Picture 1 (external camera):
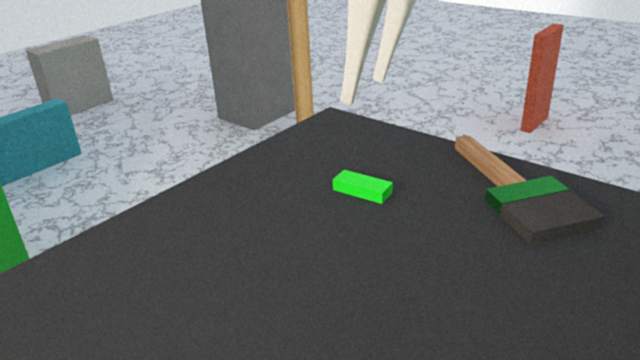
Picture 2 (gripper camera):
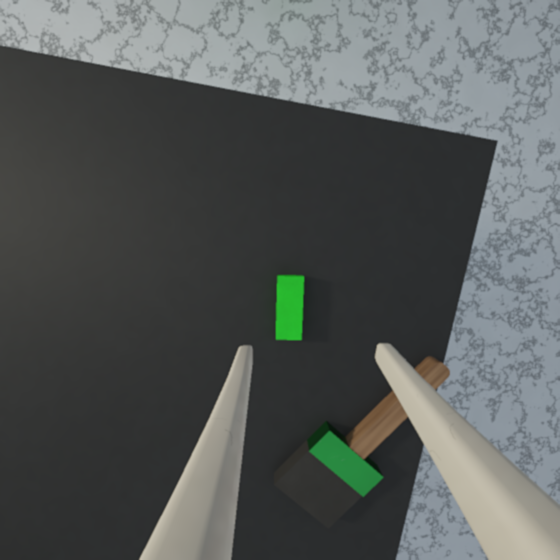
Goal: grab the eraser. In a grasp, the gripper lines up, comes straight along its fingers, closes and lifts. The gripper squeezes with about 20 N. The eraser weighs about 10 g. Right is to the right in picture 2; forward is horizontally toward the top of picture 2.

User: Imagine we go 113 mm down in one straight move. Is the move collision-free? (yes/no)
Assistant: no
